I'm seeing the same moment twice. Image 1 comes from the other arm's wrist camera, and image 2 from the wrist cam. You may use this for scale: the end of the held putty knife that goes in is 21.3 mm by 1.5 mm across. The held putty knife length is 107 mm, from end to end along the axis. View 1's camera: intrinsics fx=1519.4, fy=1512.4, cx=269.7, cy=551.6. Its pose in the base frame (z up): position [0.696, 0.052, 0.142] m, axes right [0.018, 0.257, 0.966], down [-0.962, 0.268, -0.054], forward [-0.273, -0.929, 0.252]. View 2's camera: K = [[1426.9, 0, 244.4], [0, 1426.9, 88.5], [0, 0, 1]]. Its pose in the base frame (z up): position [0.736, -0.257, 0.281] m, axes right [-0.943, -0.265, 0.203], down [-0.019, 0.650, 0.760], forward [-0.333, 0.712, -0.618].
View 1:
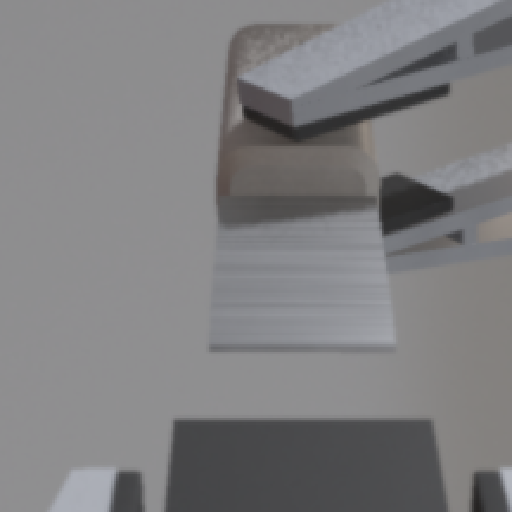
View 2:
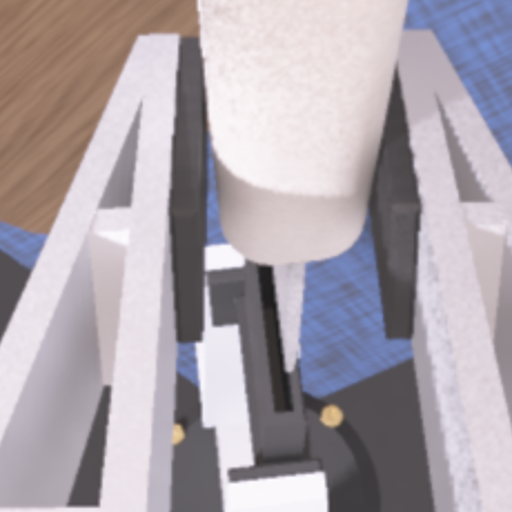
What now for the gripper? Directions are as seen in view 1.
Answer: It's lined up and straight, so slide it straight in.
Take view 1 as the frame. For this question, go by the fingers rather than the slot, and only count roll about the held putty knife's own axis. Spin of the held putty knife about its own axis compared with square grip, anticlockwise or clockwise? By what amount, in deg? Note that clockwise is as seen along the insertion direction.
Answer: Anticlockwise, 6°
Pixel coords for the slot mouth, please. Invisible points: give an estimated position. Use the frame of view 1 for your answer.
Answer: (302, 442)
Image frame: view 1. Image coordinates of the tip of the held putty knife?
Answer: (302, 349)
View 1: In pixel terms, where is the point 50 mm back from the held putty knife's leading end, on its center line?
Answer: (297, 185)
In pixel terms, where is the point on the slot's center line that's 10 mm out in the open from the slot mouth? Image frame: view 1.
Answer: (300, 395)
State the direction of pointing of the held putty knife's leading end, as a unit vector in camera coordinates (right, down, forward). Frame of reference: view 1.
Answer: [0.00, 0.57, -0.82]
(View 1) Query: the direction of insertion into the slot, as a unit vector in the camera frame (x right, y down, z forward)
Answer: [0.00, 0.56, -0.83]
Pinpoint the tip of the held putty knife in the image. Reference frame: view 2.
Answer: (279, 290)
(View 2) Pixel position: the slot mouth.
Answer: (274, 332)
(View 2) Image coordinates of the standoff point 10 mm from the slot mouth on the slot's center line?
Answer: (275, 313)
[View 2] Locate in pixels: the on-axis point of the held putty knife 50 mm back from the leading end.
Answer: (285, 138)
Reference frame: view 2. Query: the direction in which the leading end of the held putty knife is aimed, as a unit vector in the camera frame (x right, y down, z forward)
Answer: [0.01, 0.42, 0.91]
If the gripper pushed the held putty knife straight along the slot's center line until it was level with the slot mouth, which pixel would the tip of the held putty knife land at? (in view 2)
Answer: (277, 334)
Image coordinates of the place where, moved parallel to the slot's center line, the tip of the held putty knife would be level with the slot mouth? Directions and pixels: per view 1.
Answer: (305, 445)
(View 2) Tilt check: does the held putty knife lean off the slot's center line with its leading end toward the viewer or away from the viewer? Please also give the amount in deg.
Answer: 0°
